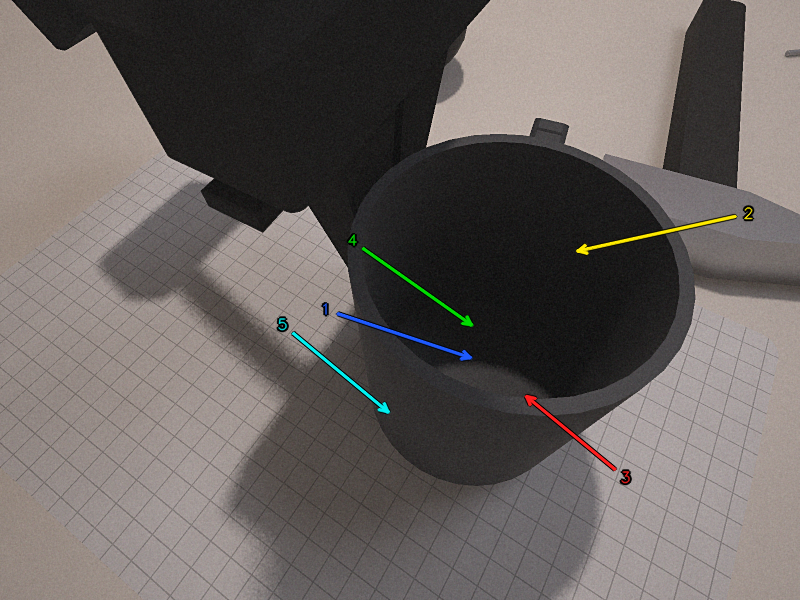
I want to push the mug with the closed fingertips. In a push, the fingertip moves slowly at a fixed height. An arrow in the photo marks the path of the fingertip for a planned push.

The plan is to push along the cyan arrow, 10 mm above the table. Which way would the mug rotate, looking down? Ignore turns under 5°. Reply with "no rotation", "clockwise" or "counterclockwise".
counterclockwise
